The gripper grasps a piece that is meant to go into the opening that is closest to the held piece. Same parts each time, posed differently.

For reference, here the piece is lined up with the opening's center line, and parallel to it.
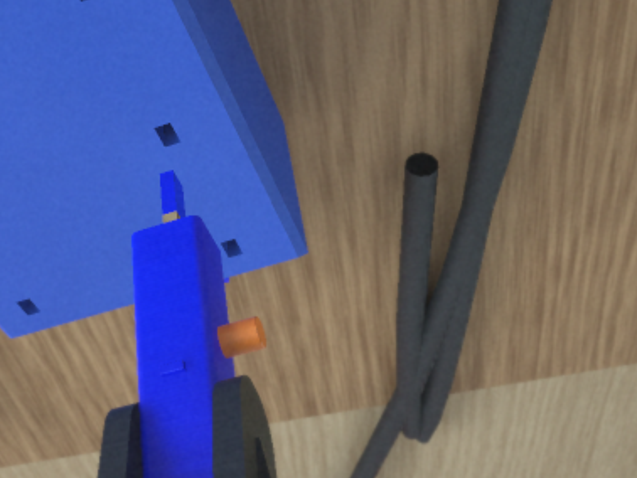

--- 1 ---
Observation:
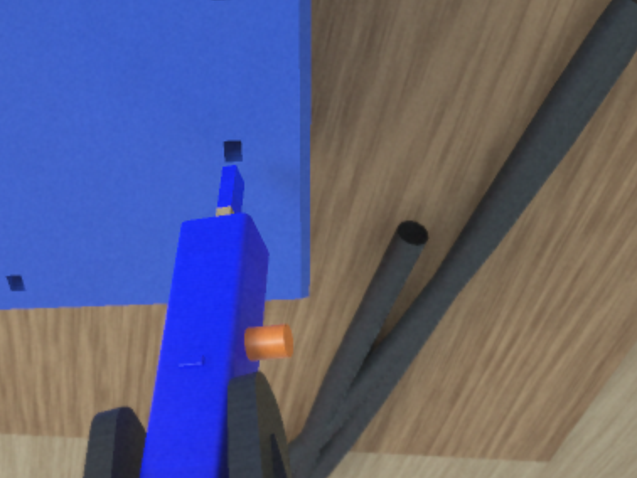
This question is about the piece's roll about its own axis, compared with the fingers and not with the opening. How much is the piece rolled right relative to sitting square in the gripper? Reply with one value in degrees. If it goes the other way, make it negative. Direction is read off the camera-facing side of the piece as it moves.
0
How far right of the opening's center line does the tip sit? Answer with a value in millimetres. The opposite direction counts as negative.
0.1
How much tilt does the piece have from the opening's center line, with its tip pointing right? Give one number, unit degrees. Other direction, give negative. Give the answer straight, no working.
6
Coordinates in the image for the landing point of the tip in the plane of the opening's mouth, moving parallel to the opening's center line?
(233, 152)

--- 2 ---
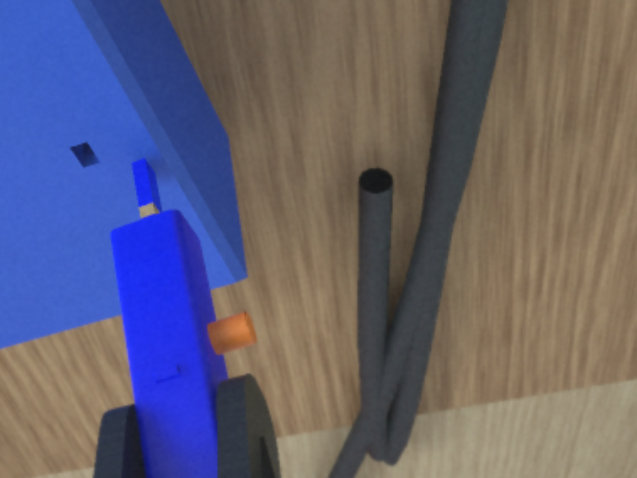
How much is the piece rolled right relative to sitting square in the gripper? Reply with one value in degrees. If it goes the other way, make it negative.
0
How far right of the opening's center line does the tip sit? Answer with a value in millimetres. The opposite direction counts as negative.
7.4
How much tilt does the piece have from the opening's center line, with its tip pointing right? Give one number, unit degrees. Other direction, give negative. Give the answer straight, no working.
-5
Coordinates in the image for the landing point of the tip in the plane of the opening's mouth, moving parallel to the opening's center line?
(143, 165)
